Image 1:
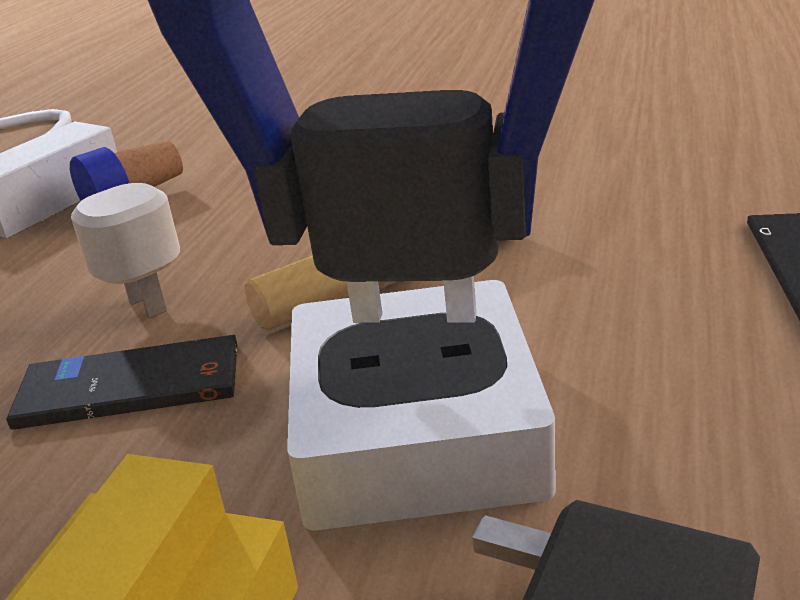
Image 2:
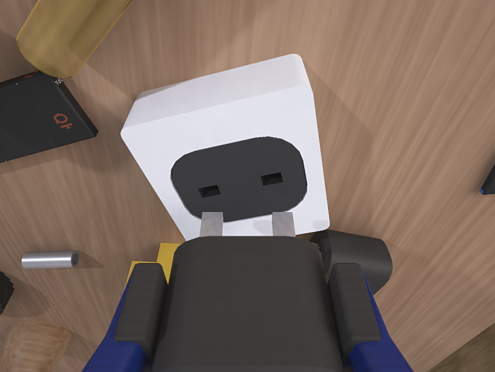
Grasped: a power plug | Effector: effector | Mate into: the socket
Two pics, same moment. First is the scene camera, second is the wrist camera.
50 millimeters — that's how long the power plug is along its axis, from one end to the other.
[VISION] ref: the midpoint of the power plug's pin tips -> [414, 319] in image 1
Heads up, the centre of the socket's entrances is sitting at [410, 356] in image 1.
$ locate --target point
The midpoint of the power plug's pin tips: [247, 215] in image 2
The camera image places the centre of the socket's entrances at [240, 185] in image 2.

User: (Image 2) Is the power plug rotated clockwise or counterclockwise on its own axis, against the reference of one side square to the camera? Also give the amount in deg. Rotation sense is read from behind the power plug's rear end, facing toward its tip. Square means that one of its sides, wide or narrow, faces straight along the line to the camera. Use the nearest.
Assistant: 0.0°
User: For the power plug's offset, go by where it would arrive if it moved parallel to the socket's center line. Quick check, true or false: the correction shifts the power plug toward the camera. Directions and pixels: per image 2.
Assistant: True
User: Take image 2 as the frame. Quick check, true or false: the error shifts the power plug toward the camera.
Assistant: False
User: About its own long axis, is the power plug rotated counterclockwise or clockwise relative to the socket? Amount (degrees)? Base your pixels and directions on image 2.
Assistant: 14.3° clockwise
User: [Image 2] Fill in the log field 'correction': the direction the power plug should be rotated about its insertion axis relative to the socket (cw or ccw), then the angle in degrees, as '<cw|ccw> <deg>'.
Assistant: ccw 14.3
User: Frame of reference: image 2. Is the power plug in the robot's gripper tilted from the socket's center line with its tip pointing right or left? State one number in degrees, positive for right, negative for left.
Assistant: 0.8
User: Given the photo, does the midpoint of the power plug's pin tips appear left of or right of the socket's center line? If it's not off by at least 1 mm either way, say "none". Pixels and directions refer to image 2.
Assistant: right
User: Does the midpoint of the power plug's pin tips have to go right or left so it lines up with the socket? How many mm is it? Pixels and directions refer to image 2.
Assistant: 2 mm left
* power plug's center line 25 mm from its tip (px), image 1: [403, 222]
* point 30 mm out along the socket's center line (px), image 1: [398, 245]
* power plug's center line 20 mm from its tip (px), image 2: [247, 269]
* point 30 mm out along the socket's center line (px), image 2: [240, 260]
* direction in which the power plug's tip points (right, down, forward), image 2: [0.00, -0.69, 0.72]
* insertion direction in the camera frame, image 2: [-0.01, -0.69, 0.73]
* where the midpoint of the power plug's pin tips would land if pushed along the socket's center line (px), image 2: [246, 189]
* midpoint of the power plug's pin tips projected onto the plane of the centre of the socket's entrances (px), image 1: [418, 361]
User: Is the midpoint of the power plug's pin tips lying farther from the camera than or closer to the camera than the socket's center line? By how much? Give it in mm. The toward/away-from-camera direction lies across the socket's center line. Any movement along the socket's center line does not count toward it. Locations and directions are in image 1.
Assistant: 2 mm closer
